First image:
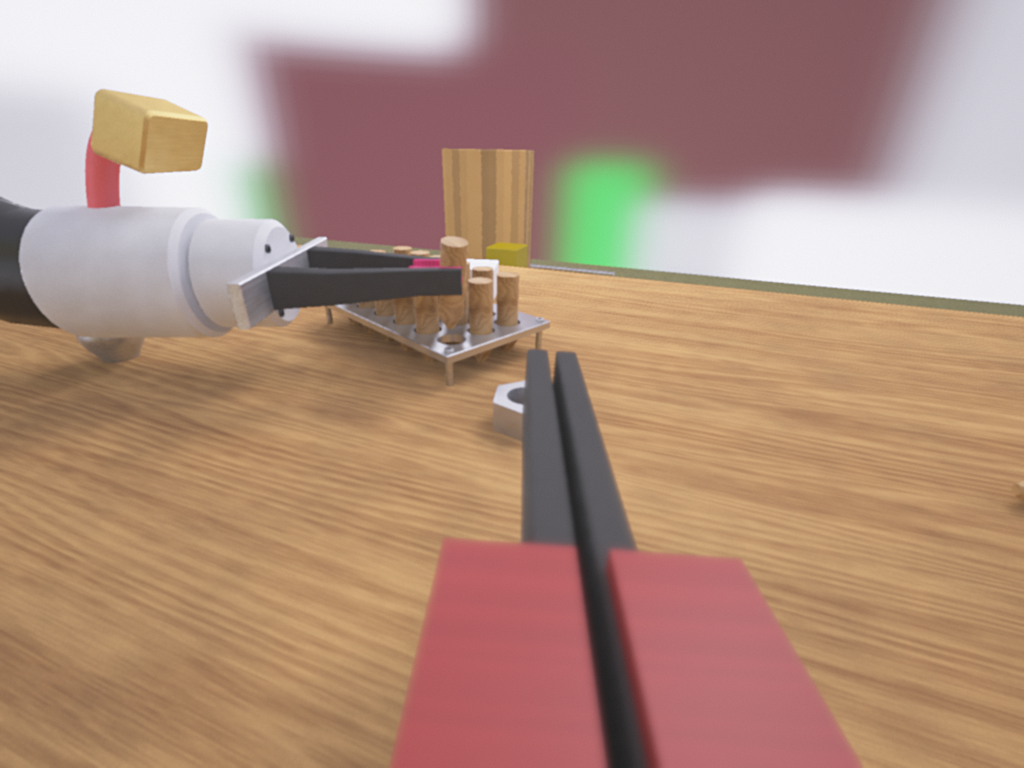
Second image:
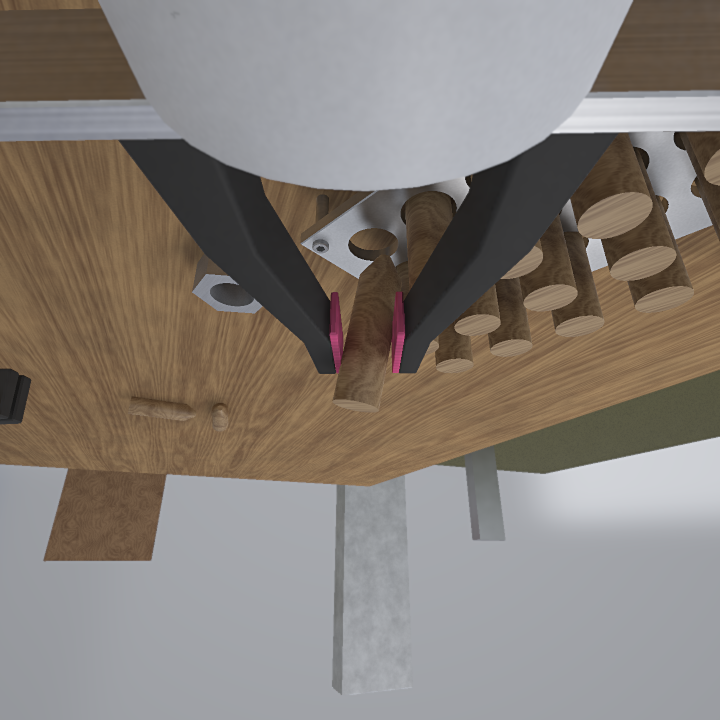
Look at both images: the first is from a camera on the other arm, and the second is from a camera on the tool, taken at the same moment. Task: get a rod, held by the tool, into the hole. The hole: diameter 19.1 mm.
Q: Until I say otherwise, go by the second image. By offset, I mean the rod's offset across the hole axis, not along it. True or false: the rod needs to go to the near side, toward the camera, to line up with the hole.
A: False

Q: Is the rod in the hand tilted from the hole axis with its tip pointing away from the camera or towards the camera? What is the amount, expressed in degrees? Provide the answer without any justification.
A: Towards, 5.5°

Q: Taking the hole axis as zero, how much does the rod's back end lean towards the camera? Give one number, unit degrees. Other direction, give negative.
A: -5.5

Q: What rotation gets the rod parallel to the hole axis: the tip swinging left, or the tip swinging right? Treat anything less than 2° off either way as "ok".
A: Left
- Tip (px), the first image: (450, 327)
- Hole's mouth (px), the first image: (451, 339)
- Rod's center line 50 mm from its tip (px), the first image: (454, 252)
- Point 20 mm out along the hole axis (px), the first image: (450, 309)
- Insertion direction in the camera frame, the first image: [-0.02, 0.89, 0.45]
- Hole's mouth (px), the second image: (373, 245)
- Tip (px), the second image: (385, 258)
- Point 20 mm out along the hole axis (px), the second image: (373, 290)
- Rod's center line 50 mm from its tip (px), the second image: (359, 386)
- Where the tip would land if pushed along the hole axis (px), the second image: (384, 243)
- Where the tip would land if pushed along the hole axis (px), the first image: (450, 337)
